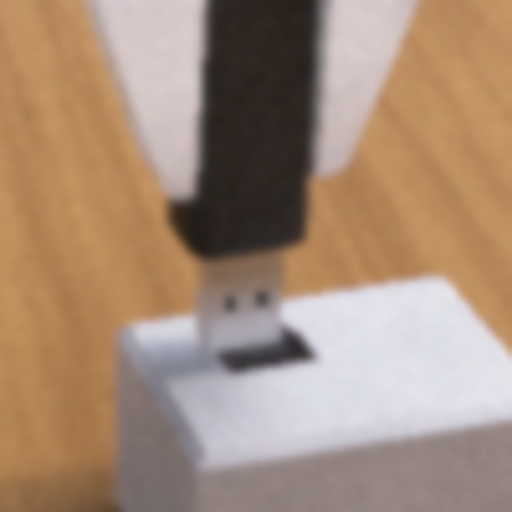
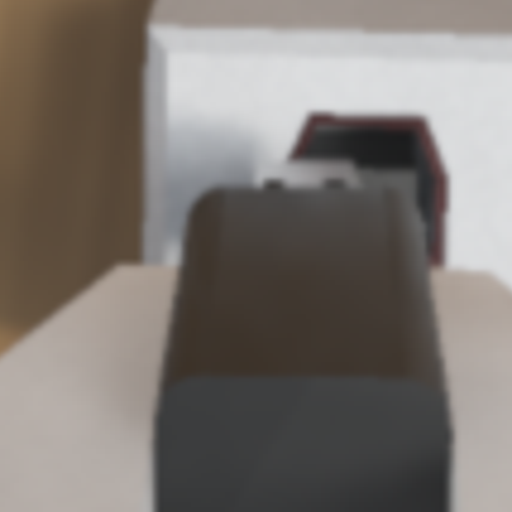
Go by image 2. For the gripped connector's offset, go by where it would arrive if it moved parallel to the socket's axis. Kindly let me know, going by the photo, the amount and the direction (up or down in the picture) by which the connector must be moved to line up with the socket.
Up, 1 mm
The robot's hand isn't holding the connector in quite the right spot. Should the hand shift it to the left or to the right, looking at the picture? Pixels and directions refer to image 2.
It should shift it to the right.
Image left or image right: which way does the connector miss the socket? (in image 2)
Image left
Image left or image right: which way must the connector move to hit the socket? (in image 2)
Image right
